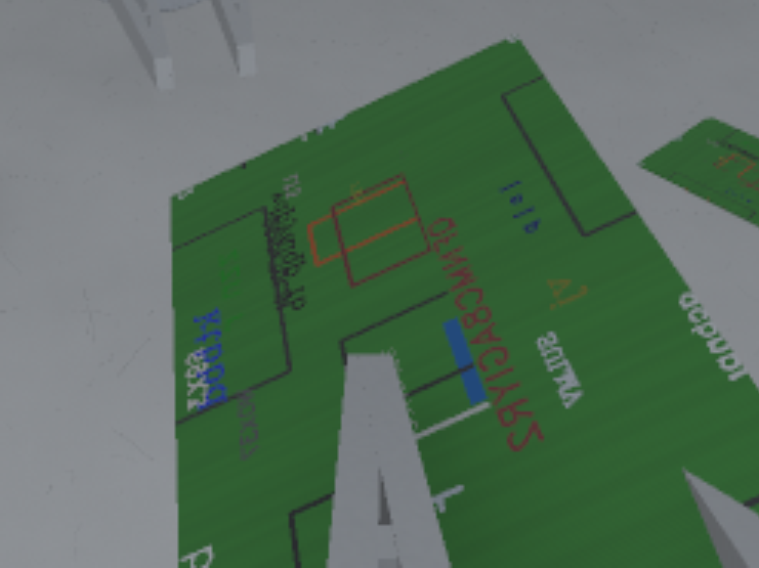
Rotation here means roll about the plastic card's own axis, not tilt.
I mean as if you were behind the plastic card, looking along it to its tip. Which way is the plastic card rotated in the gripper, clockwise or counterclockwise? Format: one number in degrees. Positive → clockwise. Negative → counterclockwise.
-28
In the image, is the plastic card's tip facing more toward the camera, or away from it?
away
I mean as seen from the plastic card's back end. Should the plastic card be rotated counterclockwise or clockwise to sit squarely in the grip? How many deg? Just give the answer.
clockwise, 28°
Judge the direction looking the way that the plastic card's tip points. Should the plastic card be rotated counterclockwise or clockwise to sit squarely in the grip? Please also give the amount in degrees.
clockwise, 28°
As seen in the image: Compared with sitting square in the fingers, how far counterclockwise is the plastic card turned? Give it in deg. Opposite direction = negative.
28
